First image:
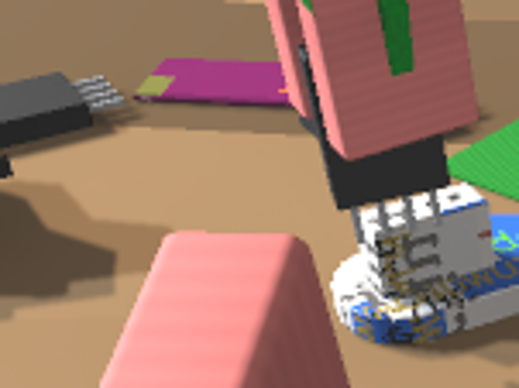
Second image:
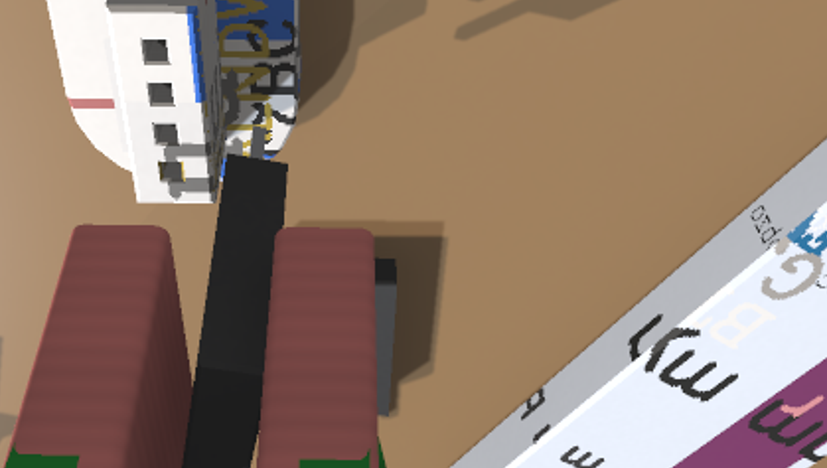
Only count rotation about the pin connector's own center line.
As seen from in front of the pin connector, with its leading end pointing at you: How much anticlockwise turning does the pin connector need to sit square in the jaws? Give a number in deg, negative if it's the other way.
-11

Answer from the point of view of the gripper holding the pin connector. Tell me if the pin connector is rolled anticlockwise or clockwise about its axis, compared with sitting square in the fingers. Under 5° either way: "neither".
Clockwise
